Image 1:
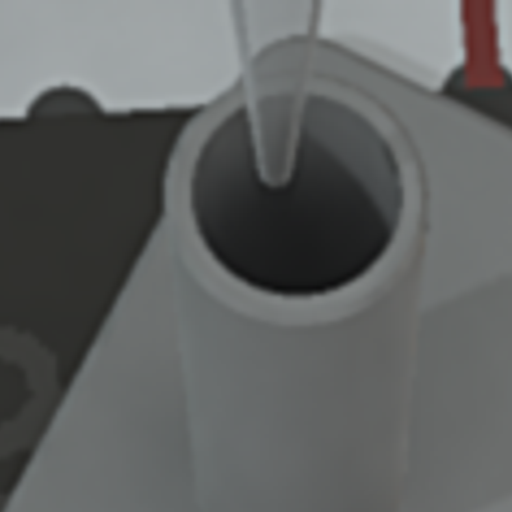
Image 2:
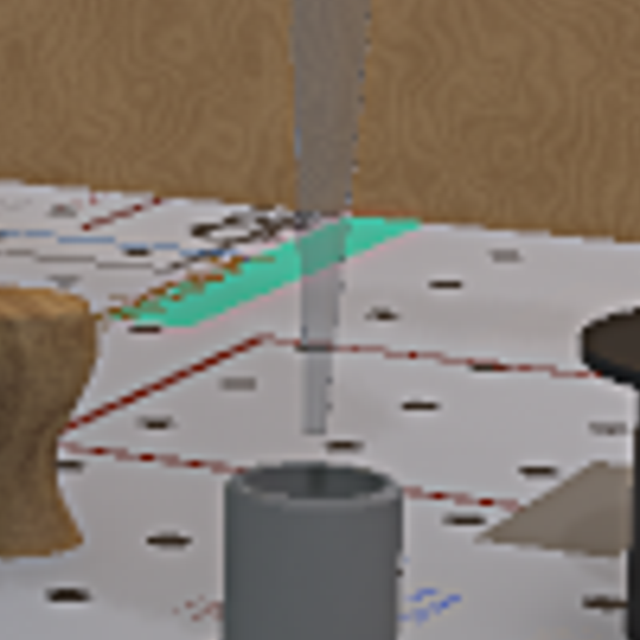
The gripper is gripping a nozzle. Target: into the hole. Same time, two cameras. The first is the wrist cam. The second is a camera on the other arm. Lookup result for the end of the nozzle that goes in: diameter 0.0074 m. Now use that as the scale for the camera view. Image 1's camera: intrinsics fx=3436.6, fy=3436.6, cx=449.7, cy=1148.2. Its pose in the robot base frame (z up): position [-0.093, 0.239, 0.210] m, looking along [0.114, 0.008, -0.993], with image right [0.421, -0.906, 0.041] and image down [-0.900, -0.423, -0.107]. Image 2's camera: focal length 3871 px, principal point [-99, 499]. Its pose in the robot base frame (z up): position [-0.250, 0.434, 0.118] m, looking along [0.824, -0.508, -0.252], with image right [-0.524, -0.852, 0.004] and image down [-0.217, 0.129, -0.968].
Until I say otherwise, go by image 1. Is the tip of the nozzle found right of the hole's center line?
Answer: no
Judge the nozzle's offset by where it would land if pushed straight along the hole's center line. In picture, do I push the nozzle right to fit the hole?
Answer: Yes
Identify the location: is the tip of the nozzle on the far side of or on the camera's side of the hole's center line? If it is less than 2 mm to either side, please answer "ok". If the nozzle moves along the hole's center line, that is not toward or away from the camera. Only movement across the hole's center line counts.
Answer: ok
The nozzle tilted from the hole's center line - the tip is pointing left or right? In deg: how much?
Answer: left, 1°
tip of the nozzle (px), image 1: [275, 171]
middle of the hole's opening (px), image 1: [296, 194]
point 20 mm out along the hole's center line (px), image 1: [295, 14]
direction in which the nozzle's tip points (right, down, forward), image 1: [-0.05, 0.11, 0.99]
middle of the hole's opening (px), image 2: [314, 481]
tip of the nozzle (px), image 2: [315, 430]
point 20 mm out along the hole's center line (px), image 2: [323, 207]
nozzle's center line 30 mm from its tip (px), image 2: [330, 10]
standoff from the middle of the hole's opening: 0.4 cm
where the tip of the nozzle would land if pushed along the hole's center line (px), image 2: [313, 485]
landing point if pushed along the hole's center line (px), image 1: [276, 203]
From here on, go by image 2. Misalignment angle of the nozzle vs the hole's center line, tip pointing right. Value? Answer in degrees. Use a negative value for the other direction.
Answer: 0
